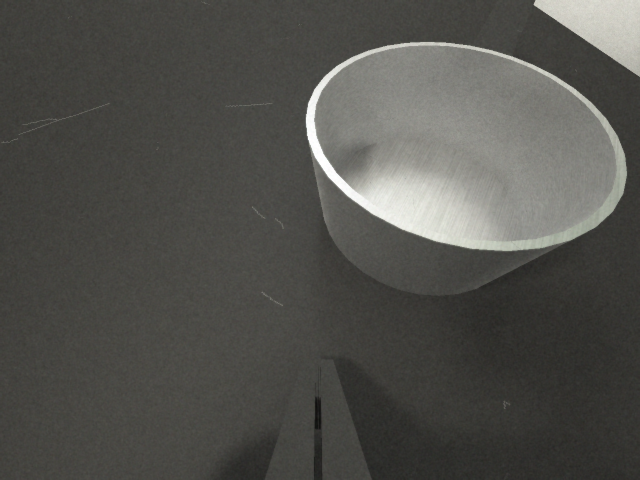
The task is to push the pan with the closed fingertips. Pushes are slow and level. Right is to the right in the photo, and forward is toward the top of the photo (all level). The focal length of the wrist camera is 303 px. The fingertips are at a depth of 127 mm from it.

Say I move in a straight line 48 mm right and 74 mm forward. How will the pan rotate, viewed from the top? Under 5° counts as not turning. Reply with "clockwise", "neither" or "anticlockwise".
neither

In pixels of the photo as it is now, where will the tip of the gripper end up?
(406, 225)

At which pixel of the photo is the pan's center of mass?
(434, 170)
